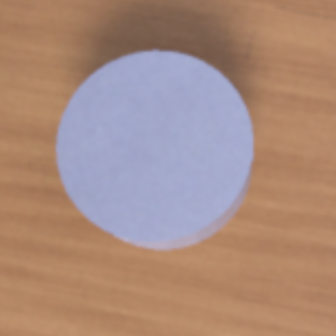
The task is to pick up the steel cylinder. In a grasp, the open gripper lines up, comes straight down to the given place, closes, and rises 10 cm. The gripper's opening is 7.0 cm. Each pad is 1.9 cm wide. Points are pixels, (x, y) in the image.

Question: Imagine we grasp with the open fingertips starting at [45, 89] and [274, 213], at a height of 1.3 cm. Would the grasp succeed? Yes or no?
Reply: Yes
